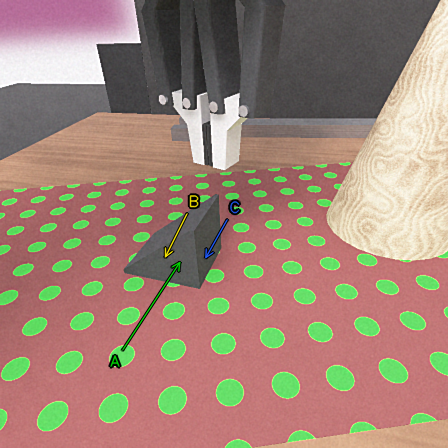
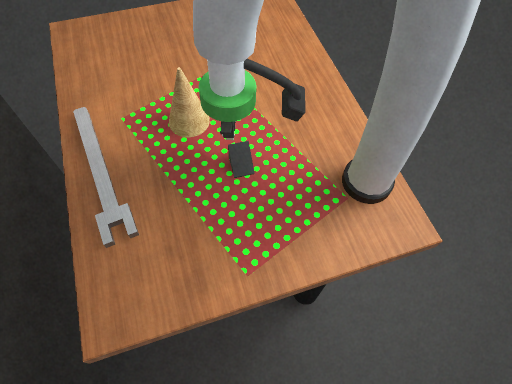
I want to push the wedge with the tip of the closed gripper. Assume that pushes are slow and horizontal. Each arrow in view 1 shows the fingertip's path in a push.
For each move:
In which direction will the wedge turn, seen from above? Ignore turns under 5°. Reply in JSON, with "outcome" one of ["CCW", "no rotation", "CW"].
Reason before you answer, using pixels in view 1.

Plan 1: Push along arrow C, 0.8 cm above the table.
Center of mass: (182, 244)
Path: (227, 219) to (205, 257)
Looking along the push, its line passes 1.4 cm left of the center of mass.
Pushing on the left turns it clockwise.
Answer: {"outcome": "CW"}
